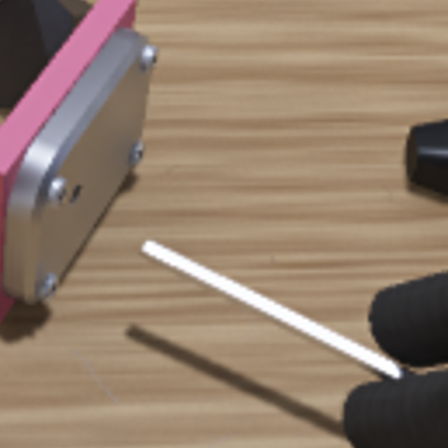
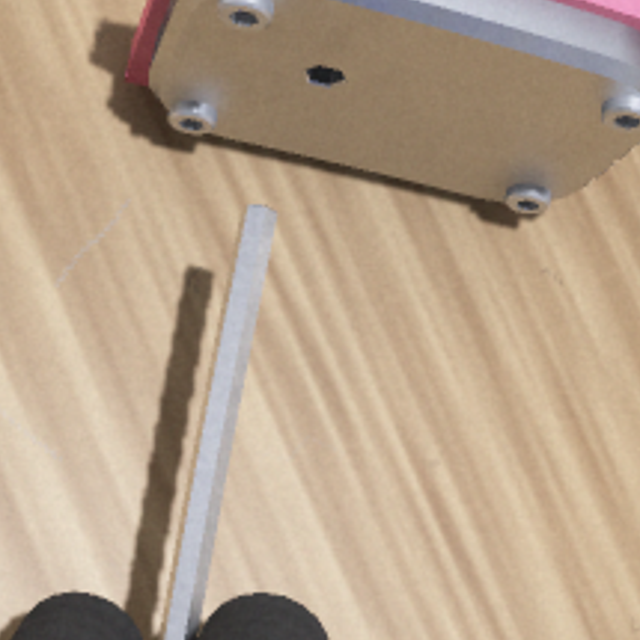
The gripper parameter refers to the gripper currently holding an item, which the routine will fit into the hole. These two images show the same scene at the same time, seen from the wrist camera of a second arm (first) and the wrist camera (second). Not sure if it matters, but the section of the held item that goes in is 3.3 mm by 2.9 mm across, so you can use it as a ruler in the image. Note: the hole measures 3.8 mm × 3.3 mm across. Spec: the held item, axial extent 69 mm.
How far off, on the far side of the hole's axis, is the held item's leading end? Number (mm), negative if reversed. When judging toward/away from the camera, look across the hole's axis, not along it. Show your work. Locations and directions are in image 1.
Image 1: tip at [144, 248], hole at [76, 193]
Image 2: tip at [260, 209], hole at [324, 77]
Let g be the gap along the axis, d the offset away from image 1's camera, and s the offset downward in image 1
s ≈ 3.9 mm
In image 1 it looks 13.1 mm out along the axis: 0.97 g + 0.25 d = 13.1
In image 2 it looks -3.9 mm across the axis (right is positive): 0.49 d - 0.87 s = -3.9
Solving: g = 13.8 mm, d = -1.0 mm
=> -1.0
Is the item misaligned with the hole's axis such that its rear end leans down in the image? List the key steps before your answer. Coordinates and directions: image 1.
Tip at [144, 248]
30 mm back along its center line: [324, 338]
If it were straight, that would be at [329, 324]
The difference has a component of 14.5 px down in the image
At about 6.7 px/mm, that's 14.5 / 6.7 = 2.2 mm
Its rear end leans asin(2.2 / 30) = 4° that way, so its tip points up in the image
=> Yes
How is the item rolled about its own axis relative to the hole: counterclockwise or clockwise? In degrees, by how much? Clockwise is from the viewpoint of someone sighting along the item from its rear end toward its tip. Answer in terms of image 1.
Can't tell exactly from this view: probably between 1° counterclockwise and 32° counterclockwise. A closer look or another angle would help.
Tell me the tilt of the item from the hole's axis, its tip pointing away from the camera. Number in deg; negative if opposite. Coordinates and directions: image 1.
-2
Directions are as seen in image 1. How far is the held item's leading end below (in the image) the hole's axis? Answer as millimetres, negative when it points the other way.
3.9
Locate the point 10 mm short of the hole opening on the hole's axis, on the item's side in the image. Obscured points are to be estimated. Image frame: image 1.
[132, 216]
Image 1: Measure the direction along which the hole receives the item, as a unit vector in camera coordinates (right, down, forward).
[-0.86, -0.32, 0.39]
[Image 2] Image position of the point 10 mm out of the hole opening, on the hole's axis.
[310, 172]
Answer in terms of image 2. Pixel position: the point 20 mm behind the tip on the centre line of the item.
[217, 424]
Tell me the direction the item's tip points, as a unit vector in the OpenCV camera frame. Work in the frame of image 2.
[0.16, -0.98, 0.14]
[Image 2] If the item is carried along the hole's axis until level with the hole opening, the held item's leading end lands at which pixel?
[281, 76]
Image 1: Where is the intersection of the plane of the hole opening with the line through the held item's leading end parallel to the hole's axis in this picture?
[65, 215]
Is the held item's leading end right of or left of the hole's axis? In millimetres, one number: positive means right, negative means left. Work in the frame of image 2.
-3.9
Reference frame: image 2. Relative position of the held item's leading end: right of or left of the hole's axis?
Left
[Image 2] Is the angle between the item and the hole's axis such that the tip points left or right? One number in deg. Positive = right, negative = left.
3
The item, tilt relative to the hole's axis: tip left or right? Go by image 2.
Right
